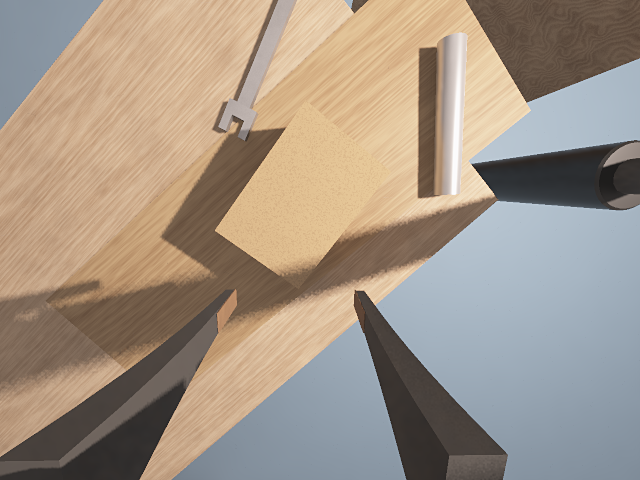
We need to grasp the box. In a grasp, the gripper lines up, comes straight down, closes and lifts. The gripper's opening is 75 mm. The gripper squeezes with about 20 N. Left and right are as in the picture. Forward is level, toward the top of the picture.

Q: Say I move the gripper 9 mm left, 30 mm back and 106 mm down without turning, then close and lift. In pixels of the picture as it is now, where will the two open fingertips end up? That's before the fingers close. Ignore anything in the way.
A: (258, 281) and (329, 281)

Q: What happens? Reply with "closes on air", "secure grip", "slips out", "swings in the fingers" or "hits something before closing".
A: slips out

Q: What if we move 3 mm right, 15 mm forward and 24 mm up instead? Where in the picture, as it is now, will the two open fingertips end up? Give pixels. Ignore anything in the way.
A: (226, 289) and (366, 290)

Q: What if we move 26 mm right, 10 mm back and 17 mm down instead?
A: (281, 299) and (386, 300)
